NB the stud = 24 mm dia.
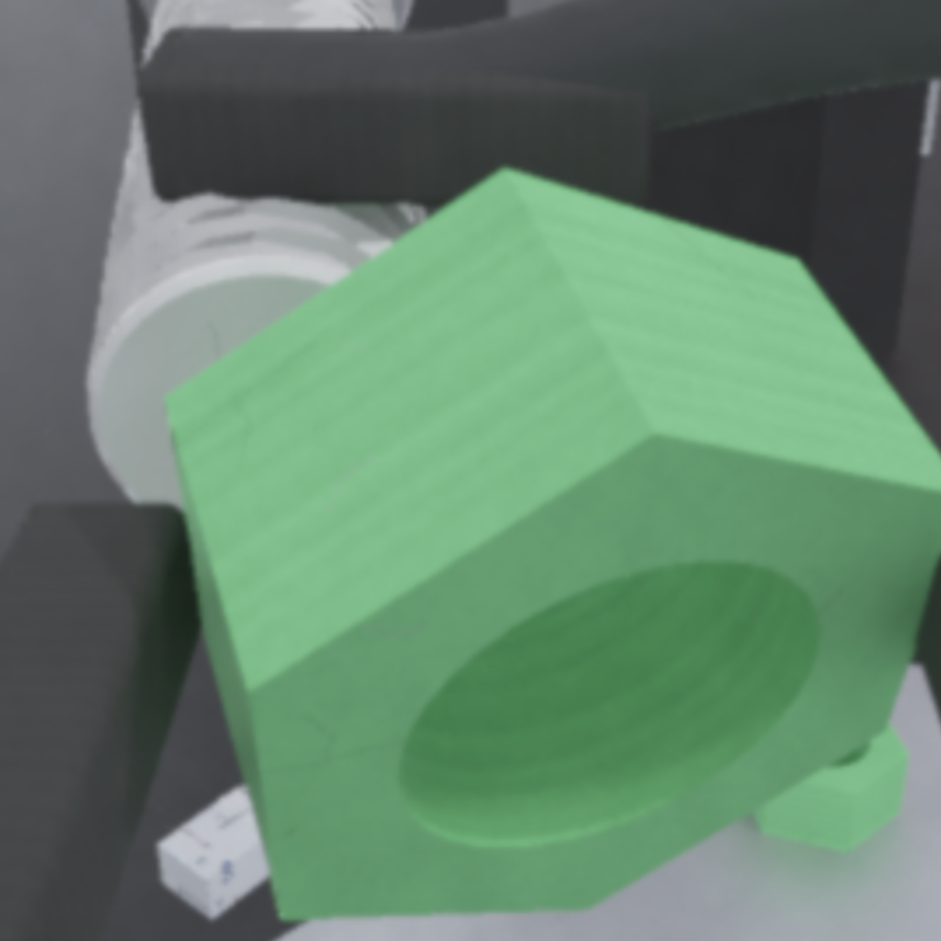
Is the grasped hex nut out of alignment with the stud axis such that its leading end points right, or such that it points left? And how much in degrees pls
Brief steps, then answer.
Leading end at (492, 452)
20 mm back along its center line: (613, 708)
If it were straight, that would be at (533, 679)
The difference has a component of 82.2 px right
At about 18.63 px/mm, that's 82.2 / 18.63 = 4.4 mm
Its rear end leans asin(4.4 / 20) = 13° that way, so its leading end points left
So: 13° left
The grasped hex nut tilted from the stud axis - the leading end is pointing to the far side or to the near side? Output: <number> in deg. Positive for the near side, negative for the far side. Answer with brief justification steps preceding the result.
Leading end at (492, 452)
20 mm back along its center line: (613, 708)
If it were straight, that would be at (533, 679)
The difference has a component of 49.7 px to the far side
At about 13.38 px/mm, that's 49.7 / 13.38 = 3.7 mm
Its rear end leans asin(3.7 / 20) = 11° that way, so its leading end points to the near side
So: 11
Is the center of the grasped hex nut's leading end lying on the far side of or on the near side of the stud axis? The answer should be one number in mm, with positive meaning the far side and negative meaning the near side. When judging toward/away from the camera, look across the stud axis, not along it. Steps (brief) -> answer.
Leading end at (492, 452), stud at (271, 419)
Gap along the axis ≈ 6.4 mm
Pushed straight on, it lands at (482, 394)
Its miss has a component of 6.6 px to the near side
Scale that way ≈ 12.52 px/mm
Offset = 6.6 / 12.52 = 0.5 mm
So: -0.5
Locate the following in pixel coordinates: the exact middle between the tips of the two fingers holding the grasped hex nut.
(554, 567)
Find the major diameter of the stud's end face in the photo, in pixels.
338
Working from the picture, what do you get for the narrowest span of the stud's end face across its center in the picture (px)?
272
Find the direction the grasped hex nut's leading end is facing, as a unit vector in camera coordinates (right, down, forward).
[-0.35, -0.67, 0.65]
